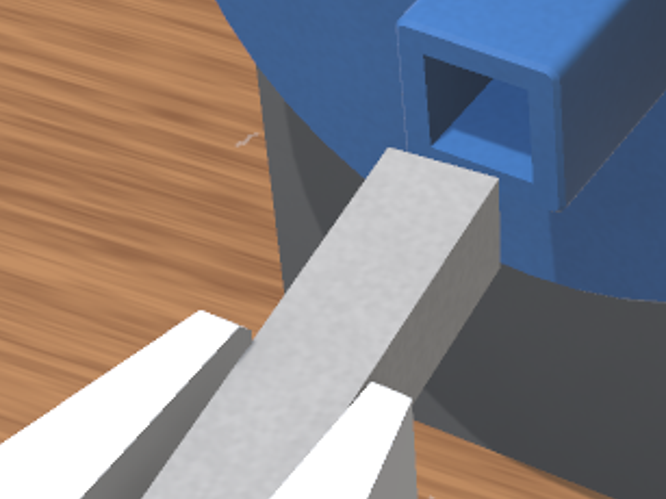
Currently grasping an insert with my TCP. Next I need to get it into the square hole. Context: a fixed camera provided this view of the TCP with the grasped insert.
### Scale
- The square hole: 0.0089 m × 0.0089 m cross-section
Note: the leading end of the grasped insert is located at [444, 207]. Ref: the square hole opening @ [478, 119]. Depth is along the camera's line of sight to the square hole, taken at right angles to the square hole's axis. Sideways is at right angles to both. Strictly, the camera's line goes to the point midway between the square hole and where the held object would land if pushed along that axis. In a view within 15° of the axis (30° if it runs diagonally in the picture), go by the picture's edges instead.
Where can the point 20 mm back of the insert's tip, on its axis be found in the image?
[324, 387]
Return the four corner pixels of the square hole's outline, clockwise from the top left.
[423, 54], [527, 90], [533, 183], [430, 147]
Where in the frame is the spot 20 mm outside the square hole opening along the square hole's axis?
[331, 281]
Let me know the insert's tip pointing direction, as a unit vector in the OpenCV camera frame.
[0.40, -0.62, 0.68]
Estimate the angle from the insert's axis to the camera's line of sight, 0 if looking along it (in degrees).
48.1
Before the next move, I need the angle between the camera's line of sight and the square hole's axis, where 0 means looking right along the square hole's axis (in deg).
50.1
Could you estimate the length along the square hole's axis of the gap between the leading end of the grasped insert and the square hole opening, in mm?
7.3
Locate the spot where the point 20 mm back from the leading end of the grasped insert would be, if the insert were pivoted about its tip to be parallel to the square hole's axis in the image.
[293, 377]
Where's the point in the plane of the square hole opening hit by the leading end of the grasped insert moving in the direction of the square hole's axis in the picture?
[496, 149]
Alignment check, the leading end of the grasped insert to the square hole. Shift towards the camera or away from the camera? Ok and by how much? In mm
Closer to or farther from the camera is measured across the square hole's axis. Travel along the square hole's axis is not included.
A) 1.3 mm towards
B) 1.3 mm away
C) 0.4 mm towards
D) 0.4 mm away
A
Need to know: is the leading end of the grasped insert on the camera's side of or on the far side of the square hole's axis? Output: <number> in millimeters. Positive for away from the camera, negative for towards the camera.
1.3
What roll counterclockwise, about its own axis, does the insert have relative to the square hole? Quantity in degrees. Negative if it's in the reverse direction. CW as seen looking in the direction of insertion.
-2.2
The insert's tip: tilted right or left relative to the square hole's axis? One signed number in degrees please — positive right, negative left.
-5.8
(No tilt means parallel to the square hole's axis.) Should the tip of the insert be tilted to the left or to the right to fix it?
The tip should be tilted to the right.
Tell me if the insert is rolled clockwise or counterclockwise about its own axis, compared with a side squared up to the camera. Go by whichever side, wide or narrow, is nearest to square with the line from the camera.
counterclockwise
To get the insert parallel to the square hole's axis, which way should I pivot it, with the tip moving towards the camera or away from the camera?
towards
